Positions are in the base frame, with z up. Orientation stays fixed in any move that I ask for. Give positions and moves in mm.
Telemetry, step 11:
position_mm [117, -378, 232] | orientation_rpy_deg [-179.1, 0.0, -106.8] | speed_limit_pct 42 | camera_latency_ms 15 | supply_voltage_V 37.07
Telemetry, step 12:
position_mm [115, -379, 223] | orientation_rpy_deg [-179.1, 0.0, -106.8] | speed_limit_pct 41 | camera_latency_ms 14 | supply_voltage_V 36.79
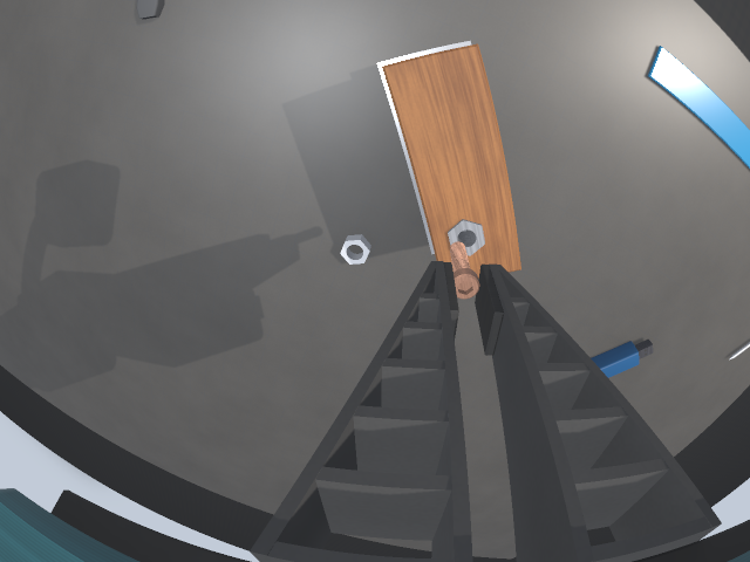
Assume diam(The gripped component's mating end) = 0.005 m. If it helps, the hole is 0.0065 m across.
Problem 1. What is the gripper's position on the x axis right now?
115 mm

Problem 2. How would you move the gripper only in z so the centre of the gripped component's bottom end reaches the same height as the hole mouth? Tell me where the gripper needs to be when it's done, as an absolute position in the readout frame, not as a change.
[115, -379, 212]

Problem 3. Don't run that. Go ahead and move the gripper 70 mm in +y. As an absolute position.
[115, -309, 223]

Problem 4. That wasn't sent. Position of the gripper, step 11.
[117, -378, 232]

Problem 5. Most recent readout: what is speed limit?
41%
